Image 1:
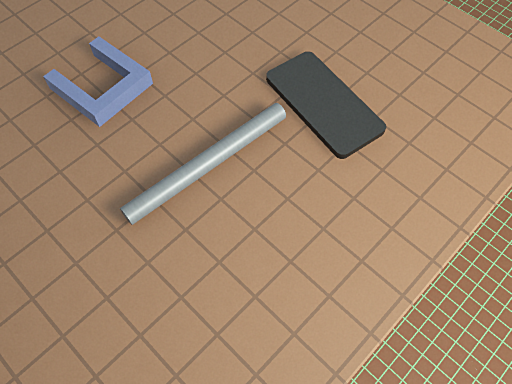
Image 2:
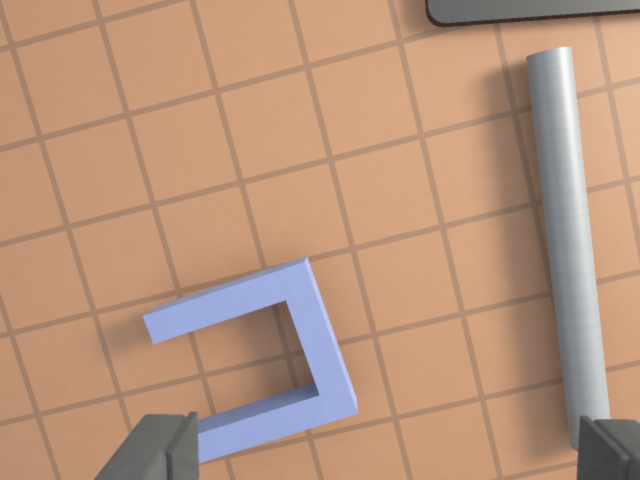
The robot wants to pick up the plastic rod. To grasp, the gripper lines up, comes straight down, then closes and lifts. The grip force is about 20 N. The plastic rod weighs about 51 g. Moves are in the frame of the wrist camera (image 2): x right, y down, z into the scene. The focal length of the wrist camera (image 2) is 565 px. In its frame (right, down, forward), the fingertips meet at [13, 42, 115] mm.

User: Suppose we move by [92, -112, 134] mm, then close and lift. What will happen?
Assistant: The fingers miss it, and close on air.
